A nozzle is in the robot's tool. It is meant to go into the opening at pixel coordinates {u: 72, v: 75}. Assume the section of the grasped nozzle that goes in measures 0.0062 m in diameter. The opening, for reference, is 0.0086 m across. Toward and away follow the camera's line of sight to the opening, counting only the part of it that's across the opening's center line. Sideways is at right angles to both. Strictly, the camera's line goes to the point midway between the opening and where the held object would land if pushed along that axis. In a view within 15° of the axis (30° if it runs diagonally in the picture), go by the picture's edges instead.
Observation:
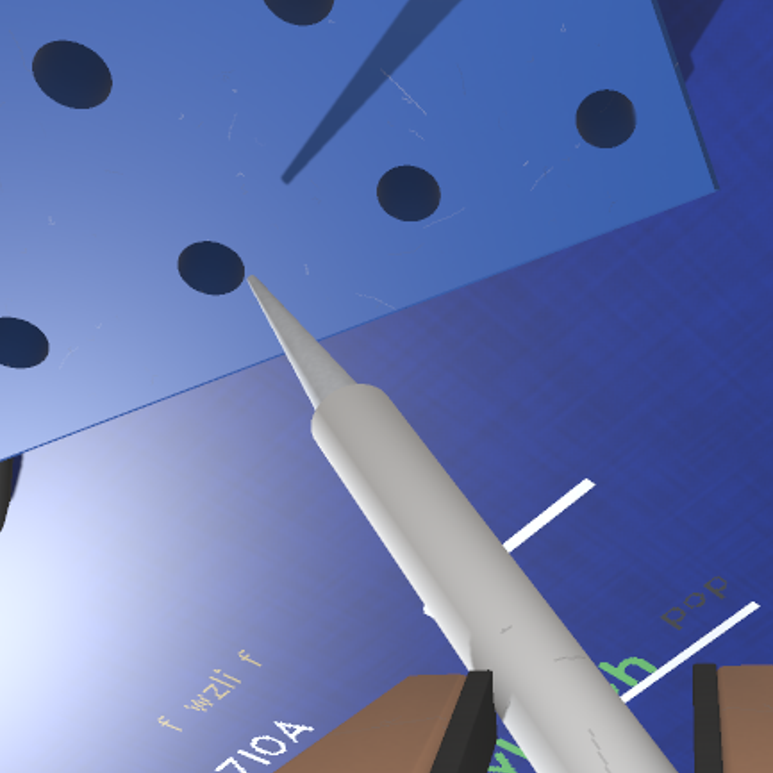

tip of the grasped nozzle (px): (252, 279)
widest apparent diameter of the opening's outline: 84 px
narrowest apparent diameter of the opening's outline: 63 px

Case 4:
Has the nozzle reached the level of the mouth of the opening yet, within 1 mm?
no
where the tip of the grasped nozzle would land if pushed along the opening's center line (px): (257, 245)
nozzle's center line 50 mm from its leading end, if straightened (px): (215, 530)
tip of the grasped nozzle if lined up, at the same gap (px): (57, 106)

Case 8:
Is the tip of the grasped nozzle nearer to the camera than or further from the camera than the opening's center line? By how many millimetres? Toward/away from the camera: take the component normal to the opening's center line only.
further, 15 mm

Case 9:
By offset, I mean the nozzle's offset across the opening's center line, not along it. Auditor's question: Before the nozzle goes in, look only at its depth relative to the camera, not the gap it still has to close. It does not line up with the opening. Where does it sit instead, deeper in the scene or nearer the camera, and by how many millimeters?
Deeper in the scene, 15 mm

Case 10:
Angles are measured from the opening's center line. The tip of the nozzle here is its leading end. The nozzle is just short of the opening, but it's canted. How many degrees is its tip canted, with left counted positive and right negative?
+19°

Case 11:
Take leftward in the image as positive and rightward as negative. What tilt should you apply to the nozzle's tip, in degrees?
-19°
